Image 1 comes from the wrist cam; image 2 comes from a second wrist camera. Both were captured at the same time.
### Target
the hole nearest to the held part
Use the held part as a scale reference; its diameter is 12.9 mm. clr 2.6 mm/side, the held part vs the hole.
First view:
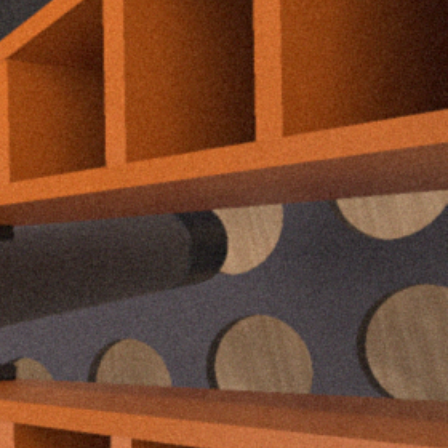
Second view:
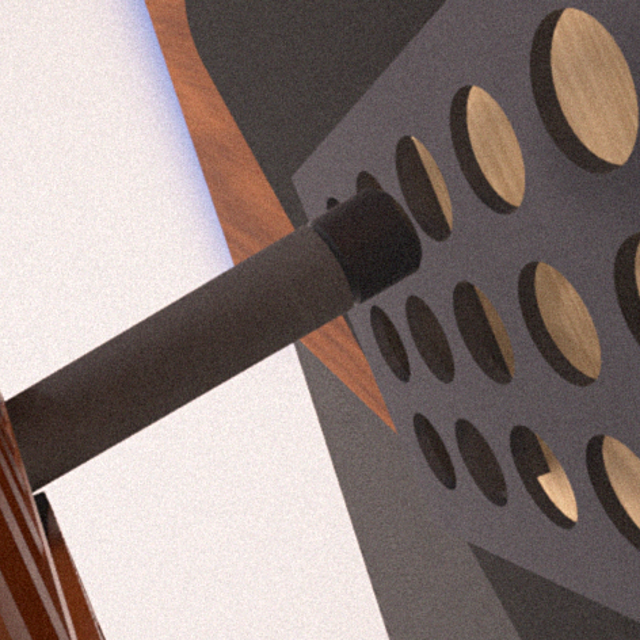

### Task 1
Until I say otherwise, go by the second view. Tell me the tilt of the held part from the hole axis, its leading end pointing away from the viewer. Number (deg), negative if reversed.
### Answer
0
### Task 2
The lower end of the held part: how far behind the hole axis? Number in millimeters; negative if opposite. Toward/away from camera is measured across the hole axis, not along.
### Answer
-3.7
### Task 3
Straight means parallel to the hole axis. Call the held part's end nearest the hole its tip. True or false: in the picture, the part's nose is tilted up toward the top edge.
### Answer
True
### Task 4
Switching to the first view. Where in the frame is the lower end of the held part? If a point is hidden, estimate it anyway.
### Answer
(193, 242)
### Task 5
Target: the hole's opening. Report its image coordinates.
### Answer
(229, 219)
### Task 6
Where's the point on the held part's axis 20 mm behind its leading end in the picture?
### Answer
(108, 258)
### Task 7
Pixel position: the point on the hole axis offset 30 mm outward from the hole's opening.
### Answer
(106, 214)
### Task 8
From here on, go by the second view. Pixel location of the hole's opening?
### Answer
(485, 151)
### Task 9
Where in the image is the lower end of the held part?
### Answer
(397, 226)
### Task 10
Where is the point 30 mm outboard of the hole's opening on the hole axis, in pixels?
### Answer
(274, 240)
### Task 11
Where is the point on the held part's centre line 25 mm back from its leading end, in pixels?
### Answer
(230, 323)
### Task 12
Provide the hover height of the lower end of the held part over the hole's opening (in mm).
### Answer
15.4 mm
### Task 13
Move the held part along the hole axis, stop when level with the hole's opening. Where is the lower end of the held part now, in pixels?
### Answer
(510, 179)
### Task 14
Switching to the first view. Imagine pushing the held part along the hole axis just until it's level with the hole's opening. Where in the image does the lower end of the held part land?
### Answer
(254, 243)
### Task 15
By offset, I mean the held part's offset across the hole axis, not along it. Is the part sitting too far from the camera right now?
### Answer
No
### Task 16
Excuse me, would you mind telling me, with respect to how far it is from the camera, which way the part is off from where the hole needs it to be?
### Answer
Too near the camera
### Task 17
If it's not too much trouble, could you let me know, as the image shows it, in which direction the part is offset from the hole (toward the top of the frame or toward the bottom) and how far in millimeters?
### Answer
Toward the bottom of the frame, 3.8 mm
